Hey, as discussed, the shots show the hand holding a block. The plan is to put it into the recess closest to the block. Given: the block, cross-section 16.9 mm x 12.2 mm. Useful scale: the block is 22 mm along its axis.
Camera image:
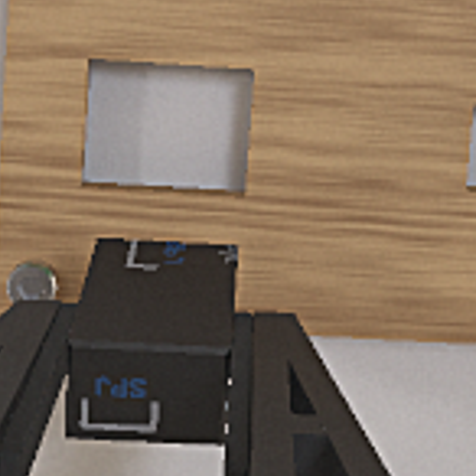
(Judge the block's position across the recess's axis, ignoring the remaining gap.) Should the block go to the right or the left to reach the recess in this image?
The left
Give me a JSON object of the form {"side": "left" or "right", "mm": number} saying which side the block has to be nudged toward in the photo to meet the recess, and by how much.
{"side": "left", "mm": 5.1}
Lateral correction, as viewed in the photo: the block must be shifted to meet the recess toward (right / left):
Left
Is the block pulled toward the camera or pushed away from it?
pushed
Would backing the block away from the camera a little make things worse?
Yes
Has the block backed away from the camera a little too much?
Yes
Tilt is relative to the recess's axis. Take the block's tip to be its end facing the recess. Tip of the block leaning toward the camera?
Yes
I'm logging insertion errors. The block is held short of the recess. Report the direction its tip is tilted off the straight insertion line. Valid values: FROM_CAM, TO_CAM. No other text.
TO_CAM
